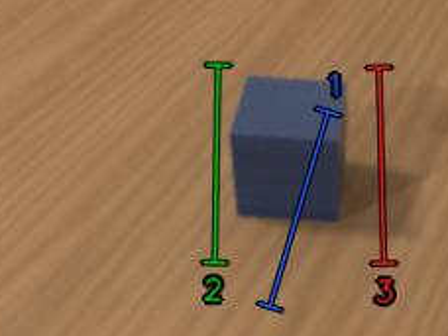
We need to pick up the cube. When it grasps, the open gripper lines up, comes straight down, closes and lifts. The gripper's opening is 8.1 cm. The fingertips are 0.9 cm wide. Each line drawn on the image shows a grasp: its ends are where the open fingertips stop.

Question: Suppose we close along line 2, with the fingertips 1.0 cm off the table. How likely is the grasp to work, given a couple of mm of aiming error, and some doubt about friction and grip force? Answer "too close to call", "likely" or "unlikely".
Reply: unlikely
